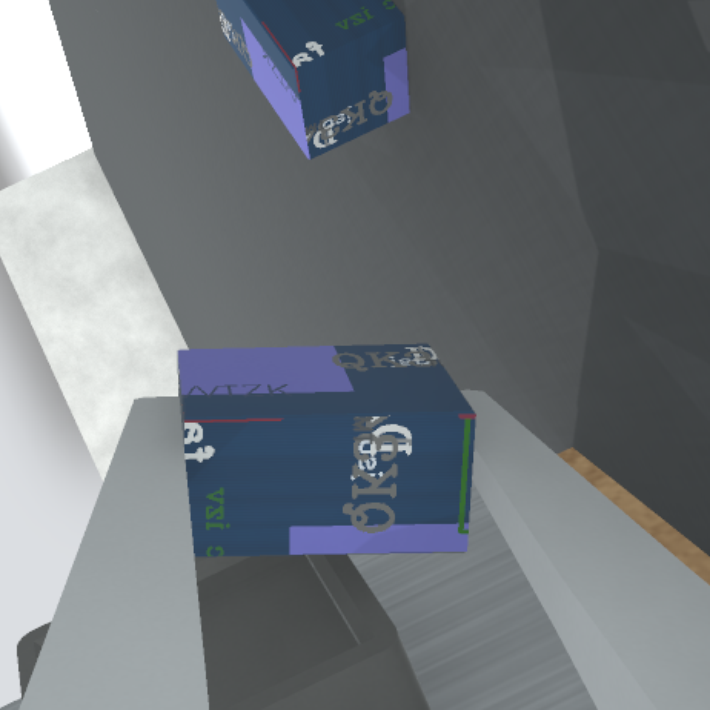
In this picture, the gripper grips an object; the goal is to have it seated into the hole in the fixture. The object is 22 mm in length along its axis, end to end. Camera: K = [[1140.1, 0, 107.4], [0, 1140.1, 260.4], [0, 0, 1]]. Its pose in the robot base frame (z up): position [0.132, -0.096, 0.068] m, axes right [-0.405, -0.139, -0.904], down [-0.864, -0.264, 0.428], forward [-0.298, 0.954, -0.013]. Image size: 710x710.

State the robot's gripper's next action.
Swing the object's tail end 22° left, pivoting on its leading end. Roll it 10° counterclockwise, as seen from its tail end. Shift the object 25.7 mm left and 2.8 mm to the near side. Then push it straight in.
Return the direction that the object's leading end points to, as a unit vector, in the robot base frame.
[-0.93, 0.02, 0.37]
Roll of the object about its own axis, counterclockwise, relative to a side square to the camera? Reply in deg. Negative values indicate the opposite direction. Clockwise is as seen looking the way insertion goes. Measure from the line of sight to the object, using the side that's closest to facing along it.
9
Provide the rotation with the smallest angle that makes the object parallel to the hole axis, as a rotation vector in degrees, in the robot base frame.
[0, -22, 1]
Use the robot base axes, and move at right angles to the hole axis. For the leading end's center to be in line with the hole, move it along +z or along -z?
+z
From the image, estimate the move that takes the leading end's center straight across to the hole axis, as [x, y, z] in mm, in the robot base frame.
[0.0, -2.6, 25.7]
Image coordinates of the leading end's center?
(312, 510)
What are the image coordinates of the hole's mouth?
(188, 639)
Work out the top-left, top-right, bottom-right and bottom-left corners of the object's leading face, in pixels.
(179, 472), (422, 467), (467, 553), (186, 558)
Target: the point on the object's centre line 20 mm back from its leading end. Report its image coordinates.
(315, 389)
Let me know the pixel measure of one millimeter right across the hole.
6.5
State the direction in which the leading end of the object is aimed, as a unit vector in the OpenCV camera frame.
[0.03, 0.96, 0.29]
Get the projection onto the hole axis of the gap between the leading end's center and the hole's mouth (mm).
9.4 mm
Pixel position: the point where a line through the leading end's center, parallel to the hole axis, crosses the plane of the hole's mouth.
(333, 558)
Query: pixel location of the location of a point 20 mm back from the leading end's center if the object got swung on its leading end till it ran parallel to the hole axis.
(265, 402)
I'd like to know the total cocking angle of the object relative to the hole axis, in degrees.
22°
